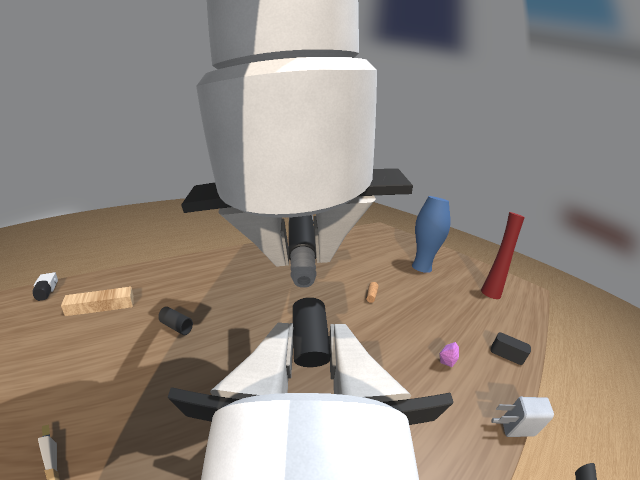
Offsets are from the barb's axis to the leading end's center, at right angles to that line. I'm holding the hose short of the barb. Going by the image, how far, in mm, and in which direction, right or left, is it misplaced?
1.8 mm, right
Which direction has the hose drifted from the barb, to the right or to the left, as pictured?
It has drifted to the right.
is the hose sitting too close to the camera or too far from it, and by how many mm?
too far from the camera, 8.0 mm
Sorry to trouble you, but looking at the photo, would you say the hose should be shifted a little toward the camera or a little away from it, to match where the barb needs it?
toward
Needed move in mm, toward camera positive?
8.0 mm
